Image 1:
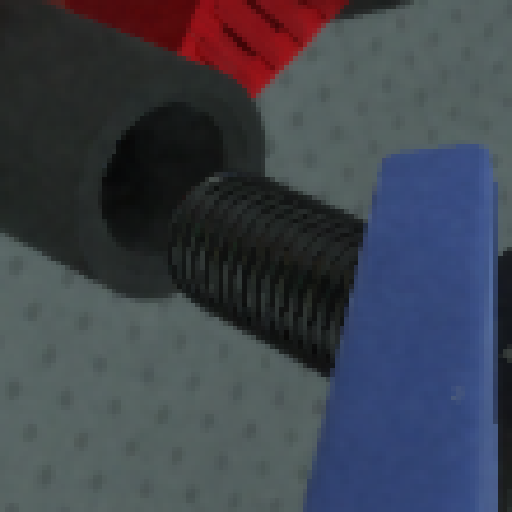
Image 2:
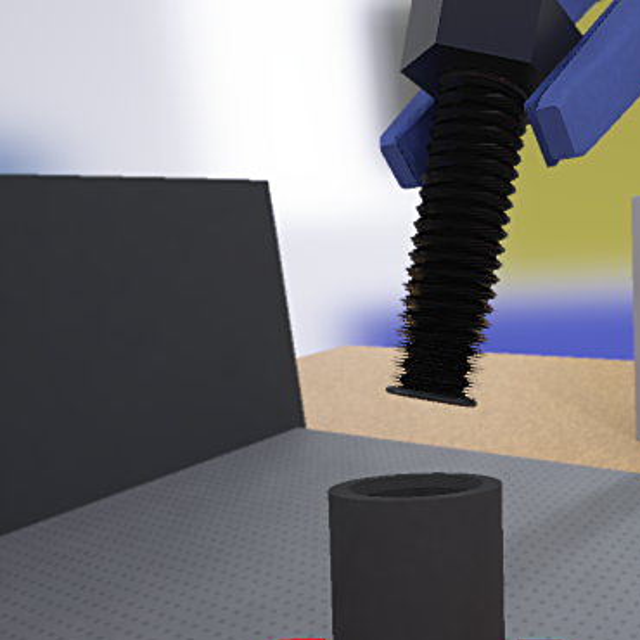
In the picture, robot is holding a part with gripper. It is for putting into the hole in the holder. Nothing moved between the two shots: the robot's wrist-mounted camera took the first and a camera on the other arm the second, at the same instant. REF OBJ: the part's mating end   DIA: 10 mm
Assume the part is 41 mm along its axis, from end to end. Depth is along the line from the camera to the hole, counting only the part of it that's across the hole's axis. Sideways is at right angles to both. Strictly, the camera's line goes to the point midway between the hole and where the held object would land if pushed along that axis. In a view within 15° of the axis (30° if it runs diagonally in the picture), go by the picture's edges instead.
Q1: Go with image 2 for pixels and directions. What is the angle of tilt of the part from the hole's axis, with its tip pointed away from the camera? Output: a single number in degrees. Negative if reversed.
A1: -1
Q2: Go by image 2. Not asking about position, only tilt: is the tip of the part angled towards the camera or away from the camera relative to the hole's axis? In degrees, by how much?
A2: towards, 1°
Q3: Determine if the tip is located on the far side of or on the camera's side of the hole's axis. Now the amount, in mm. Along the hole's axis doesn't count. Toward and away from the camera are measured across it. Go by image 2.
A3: far side, 2 mm
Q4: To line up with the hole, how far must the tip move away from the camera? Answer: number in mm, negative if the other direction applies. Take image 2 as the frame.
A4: -2
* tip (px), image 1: (224, 237)
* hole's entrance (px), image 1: (174, 183)
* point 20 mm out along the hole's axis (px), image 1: (366, 271)
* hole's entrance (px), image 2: (416, 485)
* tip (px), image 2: (431, 400)
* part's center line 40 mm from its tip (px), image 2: (497, 22)
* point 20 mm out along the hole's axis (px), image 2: (411, 287)
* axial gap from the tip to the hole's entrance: 9 mm
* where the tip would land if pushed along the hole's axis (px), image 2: (433, 481)
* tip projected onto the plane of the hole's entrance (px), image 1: (147, 201)
